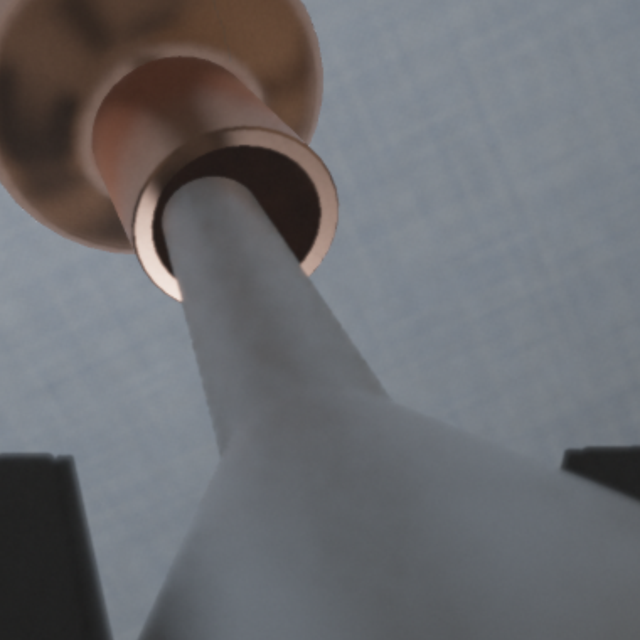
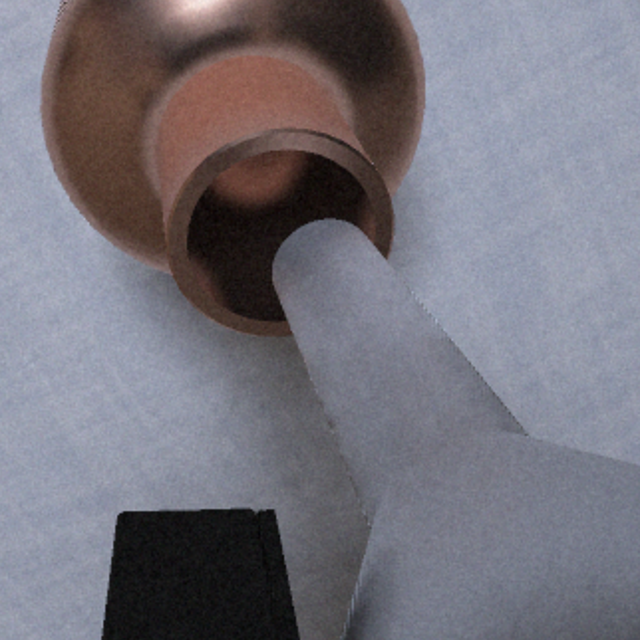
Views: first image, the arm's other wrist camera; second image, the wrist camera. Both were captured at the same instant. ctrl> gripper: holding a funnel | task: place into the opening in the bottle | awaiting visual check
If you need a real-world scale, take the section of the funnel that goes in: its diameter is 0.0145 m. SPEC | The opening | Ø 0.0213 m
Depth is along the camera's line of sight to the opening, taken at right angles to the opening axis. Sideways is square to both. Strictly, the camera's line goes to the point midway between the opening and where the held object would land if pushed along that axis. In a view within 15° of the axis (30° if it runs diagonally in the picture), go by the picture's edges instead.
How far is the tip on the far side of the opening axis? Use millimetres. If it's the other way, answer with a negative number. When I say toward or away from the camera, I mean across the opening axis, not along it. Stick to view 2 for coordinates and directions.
3.5
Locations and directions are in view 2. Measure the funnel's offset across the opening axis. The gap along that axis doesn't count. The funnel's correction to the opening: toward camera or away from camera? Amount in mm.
Toward camera, 3.5 mm.
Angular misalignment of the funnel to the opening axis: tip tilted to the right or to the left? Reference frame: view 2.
Left
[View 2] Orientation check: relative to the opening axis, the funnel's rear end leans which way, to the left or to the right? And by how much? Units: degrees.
Right, 5 deg
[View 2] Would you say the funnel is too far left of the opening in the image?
No
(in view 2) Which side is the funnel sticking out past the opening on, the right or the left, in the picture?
right
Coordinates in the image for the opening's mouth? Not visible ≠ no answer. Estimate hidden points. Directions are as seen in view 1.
[236, 223]
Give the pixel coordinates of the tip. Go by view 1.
[211, 220]
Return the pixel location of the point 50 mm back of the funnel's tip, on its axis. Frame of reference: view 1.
[358, 549]
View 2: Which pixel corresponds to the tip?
[323, 267]
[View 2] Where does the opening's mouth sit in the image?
[282, 239]
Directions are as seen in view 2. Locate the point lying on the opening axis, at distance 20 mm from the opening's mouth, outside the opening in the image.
[312, 329]
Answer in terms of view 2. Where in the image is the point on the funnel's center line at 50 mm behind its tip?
[505, 581]
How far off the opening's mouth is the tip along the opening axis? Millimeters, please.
3.1 mm
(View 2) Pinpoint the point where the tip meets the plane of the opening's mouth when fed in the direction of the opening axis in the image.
[318, 254]
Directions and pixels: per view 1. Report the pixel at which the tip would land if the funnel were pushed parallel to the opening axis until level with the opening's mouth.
[203, 209]
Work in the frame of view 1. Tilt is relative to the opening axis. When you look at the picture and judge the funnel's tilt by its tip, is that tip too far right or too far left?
The tip is too far right.
